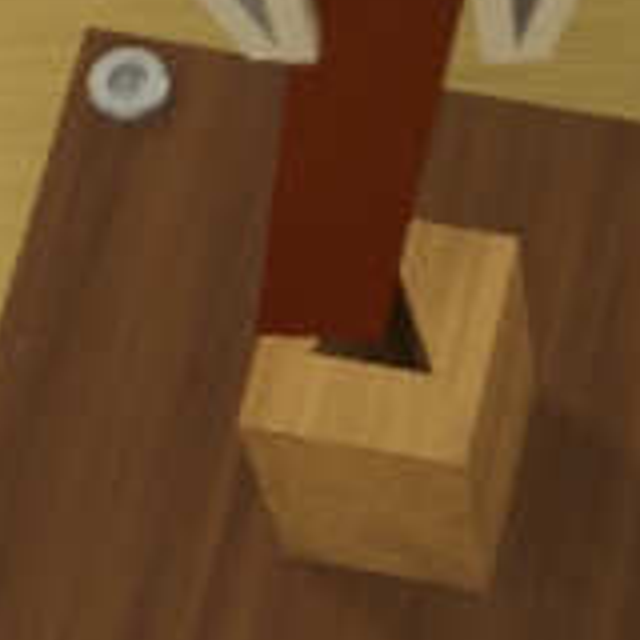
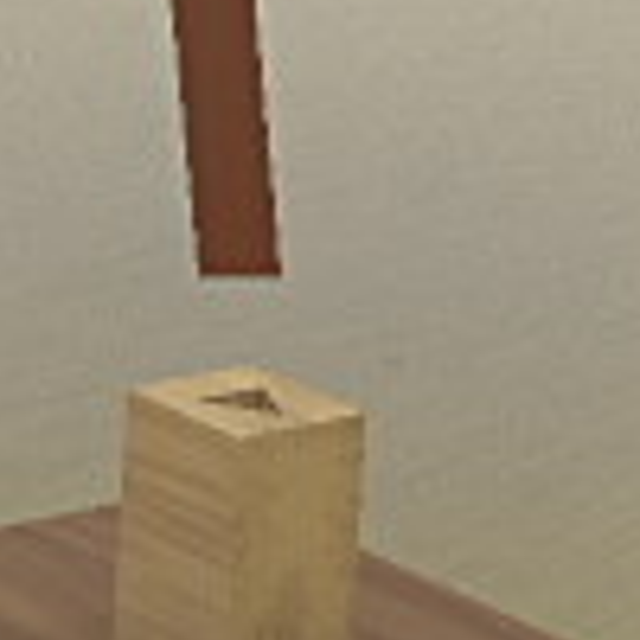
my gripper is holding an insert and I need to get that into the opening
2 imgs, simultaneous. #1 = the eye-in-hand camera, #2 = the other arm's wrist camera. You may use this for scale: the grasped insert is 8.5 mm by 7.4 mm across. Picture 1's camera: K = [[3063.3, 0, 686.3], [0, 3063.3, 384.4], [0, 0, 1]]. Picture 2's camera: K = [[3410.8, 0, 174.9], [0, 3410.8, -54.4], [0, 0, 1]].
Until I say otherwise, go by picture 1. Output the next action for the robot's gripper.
Tilt the insert's rear end 9° to the left and 6° away from the viewer, pivoting on its tip. Twist it 11° clockwise, as seen from its rear end. Shift the insert 3.6 mm to the right and 2.6 mm away from the viewer. Then slide it straight in.
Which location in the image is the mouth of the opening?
(379, 330)
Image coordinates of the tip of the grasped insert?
(320, 304)
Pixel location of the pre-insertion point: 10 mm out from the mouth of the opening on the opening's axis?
(366, 272)
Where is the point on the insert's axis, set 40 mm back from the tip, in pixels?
(364, 54)
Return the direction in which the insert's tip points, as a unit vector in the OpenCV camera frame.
[-0.17, 0.32, 0.93]
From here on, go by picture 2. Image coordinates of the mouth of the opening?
(246, 400)
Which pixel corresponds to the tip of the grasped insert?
(243, 268)
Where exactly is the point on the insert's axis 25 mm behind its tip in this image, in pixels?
(220, 33)
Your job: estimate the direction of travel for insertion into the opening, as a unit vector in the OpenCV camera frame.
[-0.05, 0.98, 0.17]
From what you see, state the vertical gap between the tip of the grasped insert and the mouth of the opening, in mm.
12.4 mm
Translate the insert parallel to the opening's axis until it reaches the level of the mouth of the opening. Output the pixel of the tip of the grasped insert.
(236, 387)
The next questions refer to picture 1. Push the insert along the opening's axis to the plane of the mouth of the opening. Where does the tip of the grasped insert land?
(339, 374)
